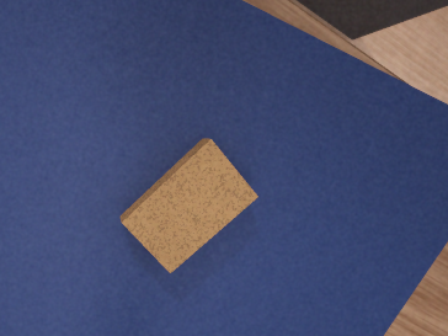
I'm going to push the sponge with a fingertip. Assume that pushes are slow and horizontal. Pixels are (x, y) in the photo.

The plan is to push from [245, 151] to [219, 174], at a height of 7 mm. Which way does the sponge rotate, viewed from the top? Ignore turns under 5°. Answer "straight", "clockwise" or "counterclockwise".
straight
